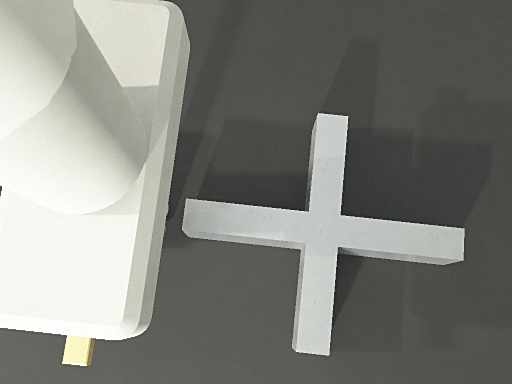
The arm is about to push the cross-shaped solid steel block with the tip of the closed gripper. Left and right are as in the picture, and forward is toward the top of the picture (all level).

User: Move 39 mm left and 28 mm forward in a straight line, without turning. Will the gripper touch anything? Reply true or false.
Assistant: false
